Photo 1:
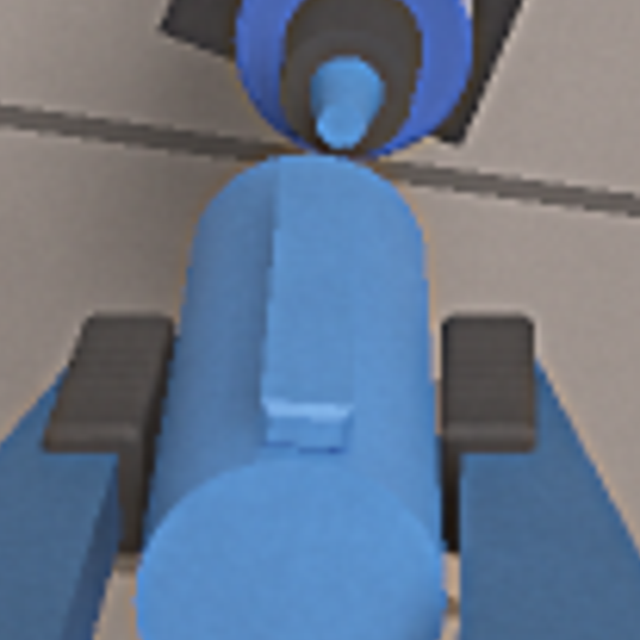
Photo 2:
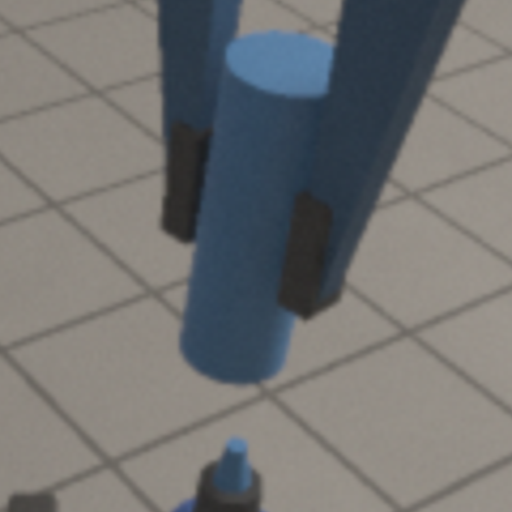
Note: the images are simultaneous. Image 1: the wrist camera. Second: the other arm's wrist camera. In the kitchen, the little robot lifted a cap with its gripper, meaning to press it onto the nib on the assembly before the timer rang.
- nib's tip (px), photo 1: [341, 125]
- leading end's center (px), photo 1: [308, 263]
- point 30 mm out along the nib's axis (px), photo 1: [316, 284]
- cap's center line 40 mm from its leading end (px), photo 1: [293, 554]
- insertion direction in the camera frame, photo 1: [-0.01, -0.28, 0.96]
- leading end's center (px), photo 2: [232, 350]
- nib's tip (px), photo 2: [237, 444]
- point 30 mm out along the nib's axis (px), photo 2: [264, 279]
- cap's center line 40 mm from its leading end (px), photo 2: [281, 99]
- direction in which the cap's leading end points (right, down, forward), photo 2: [-0.08, 0.75, 0.65]
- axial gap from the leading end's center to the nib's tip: 18.6 mm
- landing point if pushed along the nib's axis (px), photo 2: [217, 449]
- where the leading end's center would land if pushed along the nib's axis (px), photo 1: [324, 167]
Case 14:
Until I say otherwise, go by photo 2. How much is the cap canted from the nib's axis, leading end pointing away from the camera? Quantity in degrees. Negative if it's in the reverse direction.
1.5
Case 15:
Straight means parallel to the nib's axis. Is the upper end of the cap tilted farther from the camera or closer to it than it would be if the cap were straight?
closer
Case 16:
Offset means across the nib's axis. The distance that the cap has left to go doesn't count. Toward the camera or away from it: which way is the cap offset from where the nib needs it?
Toward
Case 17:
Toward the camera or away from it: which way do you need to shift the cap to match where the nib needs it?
Away
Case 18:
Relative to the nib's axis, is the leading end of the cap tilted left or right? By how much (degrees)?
left, 1.9°
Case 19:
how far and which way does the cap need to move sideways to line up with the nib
2.8 mm right
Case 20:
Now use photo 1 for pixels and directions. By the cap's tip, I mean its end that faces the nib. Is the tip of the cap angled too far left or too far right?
Too far left
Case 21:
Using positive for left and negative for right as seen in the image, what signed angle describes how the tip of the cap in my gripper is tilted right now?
2.4°
